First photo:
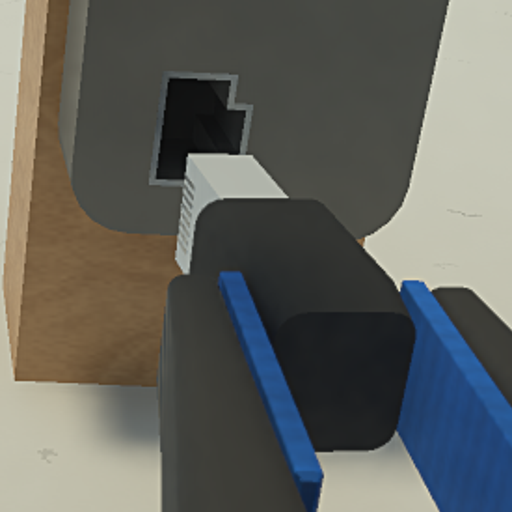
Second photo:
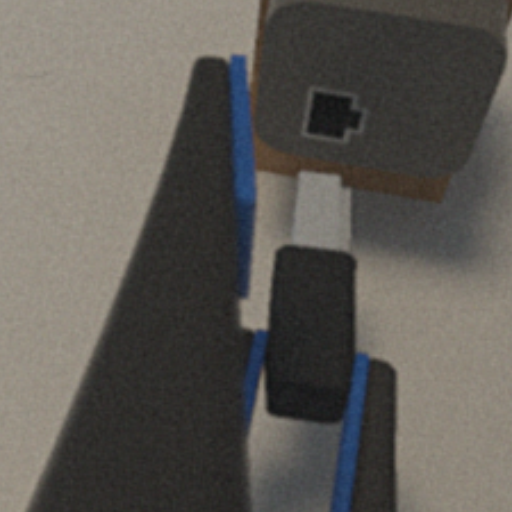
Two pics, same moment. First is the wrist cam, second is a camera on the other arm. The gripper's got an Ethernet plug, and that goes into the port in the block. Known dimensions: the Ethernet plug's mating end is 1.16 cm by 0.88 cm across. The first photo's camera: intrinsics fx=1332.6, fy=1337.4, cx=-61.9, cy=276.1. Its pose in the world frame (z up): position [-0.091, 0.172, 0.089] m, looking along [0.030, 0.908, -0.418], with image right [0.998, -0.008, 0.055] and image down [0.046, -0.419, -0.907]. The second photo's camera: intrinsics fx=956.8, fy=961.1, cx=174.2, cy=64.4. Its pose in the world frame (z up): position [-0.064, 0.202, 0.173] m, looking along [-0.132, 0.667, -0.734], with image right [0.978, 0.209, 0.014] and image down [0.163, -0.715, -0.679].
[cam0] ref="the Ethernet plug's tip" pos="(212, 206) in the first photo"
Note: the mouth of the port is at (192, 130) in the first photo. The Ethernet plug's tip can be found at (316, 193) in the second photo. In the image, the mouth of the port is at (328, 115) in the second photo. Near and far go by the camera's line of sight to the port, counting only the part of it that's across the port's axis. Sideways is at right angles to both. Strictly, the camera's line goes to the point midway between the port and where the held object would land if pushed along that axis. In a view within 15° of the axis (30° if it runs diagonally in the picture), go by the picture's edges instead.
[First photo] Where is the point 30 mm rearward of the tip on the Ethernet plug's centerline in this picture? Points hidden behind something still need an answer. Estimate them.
(307, 341)
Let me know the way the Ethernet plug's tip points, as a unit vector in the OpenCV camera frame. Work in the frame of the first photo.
[-0.08, -0.42, 0.90]
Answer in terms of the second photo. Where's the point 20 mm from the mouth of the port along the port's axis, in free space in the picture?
(316, 207)
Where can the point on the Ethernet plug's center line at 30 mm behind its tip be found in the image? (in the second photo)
(308, 357)
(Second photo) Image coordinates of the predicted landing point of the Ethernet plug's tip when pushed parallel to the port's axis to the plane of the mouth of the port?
(325, 127)
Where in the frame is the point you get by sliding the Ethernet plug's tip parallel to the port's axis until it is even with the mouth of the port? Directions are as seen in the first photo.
(186, 158)
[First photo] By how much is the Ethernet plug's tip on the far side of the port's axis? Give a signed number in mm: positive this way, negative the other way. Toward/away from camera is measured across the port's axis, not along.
2.7
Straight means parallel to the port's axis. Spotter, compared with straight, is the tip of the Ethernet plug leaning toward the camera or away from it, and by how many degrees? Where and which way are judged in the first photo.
Toward the camera, 2°
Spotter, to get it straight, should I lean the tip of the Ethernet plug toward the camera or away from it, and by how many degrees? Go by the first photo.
Away from the camera, 2°
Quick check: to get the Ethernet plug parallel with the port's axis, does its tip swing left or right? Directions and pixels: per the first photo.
right
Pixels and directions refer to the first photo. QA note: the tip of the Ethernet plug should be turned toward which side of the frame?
Right
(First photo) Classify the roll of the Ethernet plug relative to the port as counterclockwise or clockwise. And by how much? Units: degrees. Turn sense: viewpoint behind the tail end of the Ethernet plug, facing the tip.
counterclockwise, 1°
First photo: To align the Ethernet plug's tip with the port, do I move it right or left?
right
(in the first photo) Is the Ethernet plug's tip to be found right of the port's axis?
no
